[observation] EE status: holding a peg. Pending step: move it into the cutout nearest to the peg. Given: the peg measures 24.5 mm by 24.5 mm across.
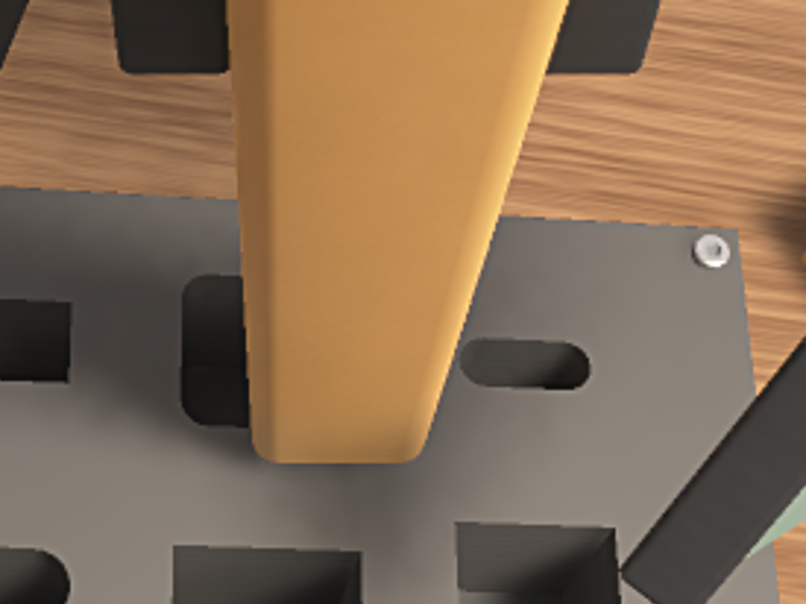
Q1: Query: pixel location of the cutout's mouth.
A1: (266, 351)

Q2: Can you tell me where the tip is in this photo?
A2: (338, 378)

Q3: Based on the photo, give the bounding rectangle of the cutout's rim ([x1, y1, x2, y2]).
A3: [180, 272, 352, 432]

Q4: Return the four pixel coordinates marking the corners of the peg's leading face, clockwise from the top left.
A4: (252, 296), (423, 296), (425, 462), (251, 462)

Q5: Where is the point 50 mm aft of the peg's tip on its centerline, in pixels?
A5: (356, 220)

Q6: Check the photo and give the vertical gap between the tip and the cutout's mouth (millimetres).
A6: 9.7 mm

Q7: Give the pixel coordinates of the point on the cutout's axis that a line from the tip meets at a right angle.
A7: (272, 317)

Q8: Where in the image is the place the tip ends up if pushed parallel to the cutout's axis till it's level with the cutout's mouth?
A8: (328, 411)

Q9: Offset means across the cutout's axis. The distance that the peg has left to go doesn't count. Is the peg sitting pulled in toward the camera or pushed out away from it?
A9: Pulled in toward the camera, 7.1 mm.

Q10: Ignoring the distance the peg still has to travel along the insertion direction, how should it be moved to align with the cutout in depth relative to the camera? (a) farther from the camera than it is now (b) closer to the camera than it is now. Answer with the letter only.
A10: a

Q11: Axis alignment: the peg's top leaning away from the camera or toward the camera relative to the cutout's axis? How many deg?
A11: toward, 11°

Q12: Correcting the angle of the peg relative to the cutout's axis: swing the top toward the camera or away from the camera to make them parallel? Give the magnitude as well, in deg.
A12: away, 11°

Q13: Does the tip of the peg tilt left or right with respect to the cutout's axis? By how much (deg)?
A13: right, 4°

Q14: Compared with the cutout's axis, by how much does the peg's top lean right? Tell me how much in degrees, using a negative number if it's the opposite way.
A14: -4

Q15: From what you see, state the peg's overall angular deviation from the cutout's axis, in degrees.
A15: 11°
